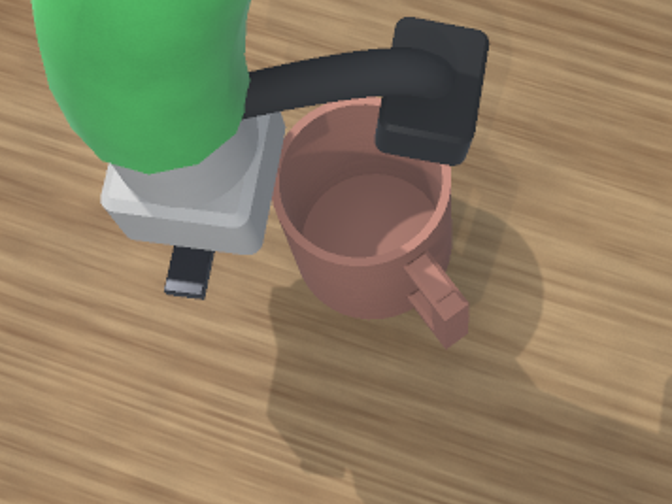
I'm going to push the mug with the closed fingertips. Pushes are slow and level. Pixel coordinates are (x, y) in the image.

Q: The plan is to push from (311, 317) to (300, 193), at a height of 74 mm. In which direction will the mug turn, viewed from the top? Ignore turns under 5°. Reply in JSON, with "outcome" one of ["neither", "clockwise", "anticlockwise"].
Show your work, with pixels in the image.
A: In the image, it goes mostly up.
The center of mass is at (376, 228). Projected to the push's height, it's at (371, 199).
The push's line passes left of the center of mass.
Pushing up, left of the center of mass, turns it clockwise.
Answer: {"outcome": "clockwise"}
